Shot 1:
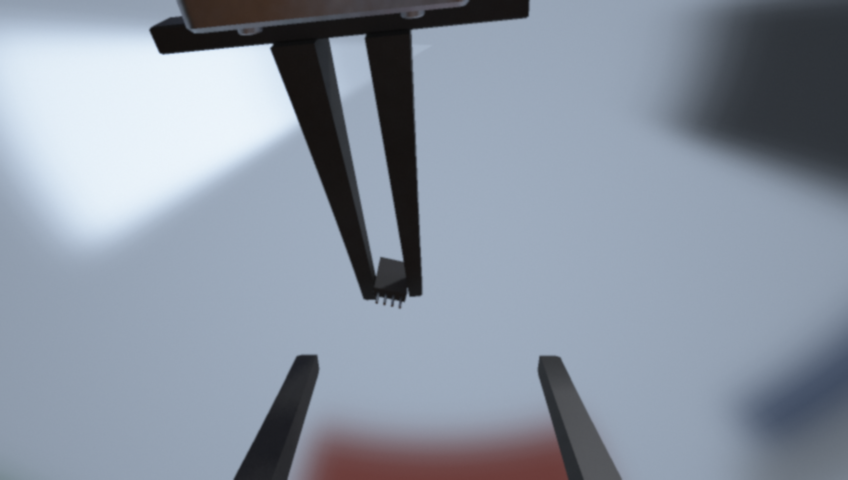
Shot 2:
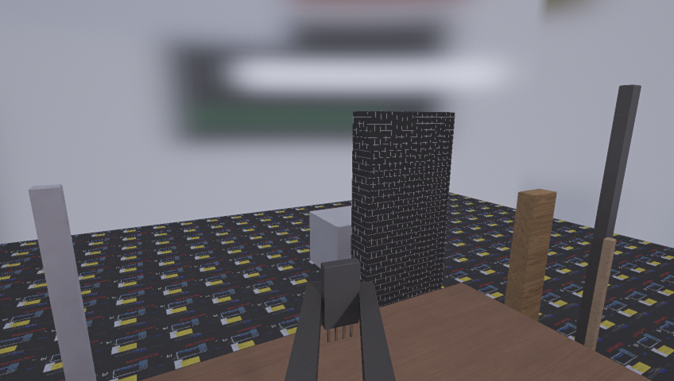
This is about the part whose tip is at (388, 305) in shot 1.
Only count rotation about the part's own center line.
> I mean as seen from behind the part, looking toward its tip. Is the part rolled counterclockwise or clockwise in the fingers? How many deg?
19.2 degrees counterclockwise
